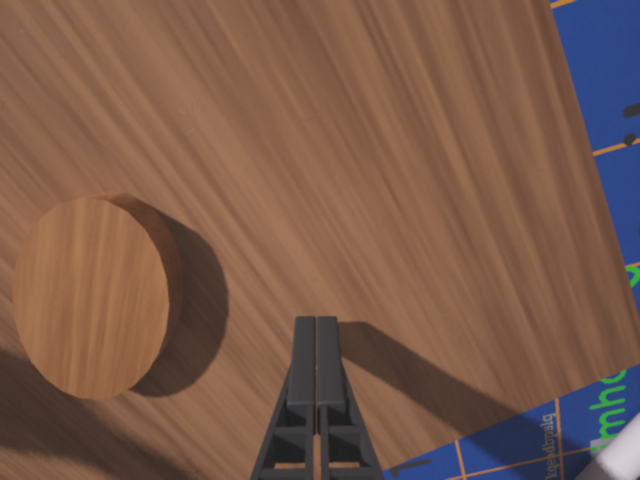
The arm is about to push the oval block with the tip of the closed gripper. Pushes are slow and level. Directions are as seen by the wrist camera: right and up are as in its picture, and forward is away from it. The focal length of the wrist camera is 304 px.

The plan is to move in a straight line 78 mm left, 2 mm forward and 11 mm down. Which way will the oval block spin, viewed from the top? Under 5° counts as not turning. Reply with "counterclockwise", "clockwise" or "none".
clockwise

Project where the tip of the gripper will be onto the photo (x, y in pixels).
[136, 353]
